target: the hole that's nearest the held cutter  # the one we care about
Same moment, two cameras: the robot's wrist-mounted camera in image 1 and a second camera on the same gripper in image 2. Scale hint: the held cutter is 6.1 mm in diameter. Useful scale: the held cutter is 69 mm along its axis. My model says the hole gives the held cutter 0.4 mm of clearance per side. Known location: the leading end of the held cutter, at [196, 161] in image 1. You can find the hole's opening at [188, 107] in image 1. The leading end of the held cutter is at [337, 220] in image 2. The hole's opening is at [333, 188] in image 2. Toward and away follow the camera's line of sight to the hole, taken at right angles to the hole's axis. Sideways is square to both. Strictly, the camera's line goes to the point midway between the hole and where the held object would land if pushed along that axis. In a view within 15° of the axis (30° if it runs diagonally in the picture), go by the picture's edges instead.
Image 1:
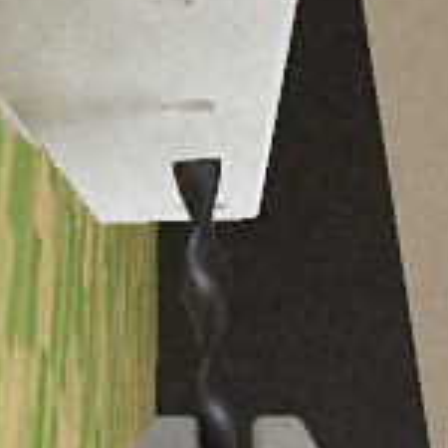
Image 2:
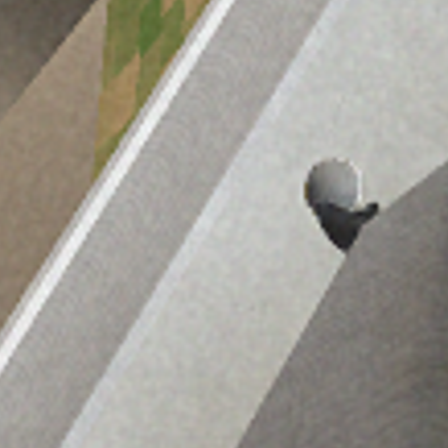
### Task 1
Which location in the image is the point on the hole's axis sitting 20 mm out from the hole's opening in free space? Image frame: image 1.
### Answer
[192, 263]
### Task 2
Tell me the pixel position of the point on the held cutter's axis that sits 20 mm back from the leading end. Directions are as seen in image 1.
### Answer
[210, 323]
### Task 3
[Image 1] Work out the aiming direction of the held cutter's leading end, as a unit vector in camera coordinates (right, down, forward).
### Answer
[-0.09, -0.98, 0.15]
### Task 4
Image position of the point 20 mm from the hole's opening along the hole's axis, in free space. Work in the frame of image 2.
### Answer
[407, 210]
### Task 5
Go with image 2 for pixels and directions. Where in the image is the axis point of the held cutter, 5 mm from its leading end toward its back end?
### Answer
[353, 225]
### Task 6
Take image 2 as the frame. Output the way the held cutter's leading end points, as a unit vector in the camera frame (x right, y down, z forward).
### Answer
[-0.42, 0.06, 0.91]
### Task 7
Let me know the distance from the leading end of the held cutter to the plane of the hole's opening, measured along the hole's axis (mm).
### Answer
7.9
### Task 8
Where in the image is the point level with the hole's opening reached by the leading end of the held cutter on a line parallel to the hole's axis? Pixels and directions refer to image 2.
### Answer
[311, 211]
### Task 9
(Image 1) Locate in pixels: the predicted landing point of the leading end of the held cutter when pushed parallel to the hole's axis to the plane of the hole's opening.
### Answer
[194, 99]
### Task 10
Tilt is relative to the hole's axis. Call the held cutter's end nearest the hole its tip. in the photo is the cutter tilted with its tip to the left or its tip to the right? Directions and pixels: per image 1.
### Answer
left
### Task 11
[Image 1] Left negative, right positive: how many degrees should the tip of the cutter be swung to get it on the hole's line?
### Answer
3°
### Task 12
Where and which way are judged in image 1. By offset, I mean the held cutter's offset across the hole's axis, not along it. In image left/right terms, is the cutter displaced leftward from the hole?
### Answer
No
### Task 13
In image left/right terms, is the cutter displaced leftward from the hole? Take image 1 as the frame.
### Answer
No
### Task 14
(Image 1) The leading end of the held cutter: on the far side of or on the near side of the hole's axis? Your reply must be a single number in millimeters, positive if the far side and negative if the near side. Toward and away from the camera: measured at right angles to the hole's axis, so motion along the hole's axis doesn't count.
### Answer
-3.5
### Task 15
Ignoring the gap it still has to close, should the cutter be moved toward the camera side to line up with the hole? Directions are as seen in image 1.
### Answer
No
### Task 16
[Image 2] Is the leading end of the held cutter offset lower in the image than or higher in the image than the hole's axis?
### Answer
lower
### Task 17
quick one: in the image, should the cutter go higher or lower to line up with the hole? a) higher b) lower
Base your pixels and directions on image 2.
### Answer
a
